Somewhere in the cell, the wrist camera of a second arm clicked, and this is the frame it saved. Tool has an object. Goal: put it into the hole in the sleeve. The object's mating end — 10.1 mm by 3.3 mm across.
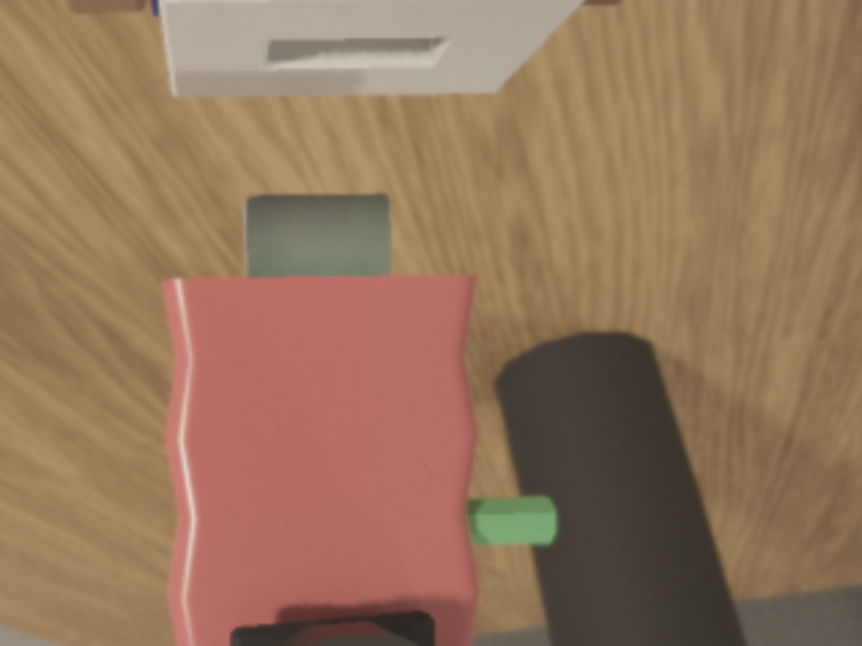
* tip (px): [314, 199]
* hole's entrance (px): [353, 54]
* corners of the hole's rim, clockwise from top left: [270, 42], [446, 39], [429, 64], [266, 67]
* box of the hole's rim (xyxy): [266, 39, 446, 67]
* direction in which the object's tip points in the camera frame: [-0.02, -1.00, -0.03]
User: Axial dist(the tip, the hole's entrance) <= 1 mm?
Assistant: no
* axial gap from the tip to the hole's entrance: 9.2 mm
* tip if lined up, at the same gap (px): [354, 190]
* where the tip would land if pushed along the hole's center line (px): [313, 69]
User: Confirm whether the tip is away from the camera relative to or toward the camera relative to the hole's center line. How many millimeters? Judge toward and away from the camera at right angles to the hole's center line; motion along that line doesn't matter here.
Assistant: away, 2.5 mm
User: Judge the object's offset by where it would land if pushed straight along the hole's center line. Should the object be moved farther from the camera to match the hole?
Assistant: No
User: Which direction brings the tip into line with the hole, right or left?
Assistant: right
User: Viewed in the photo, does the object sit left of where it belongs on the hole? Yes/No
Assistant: Yes
